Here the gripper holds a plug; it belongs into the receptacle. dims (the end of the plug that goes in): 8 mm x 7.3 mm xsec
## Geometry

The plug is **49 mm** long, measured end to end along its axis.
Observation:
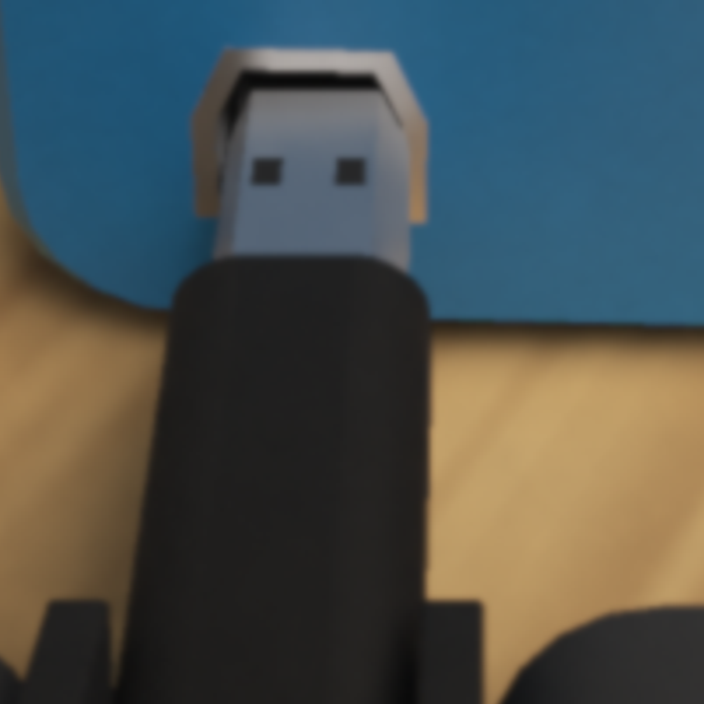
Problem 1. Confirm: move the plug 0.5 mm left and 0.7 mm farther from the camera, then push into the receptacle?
Not yet. That move goes the wrong way. Shift the plug 0.5 mm left and 0.7 mm closer to the camera. Then push it straight in.

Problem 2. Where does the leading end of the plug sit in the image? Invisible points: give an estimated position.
(319, 151)

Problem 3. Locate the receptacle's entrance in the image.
(309, 136)

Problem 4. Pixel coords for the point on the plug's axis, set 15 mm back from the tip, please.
(299, 393)

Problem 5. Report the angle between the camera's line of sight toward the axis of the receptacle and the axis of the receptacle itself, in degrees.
40

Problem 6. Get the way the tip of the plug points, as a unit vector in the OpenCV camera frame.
[0.00, -0.59, 0.81]

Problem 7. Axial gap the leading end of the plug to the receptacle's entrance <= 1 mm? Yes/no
Yes

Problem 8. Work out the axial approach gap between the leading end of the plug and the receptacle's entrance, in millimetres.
0.1

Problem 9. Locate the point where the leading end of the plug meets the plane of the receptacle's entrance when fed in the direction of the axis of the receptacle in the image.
(319, 149)
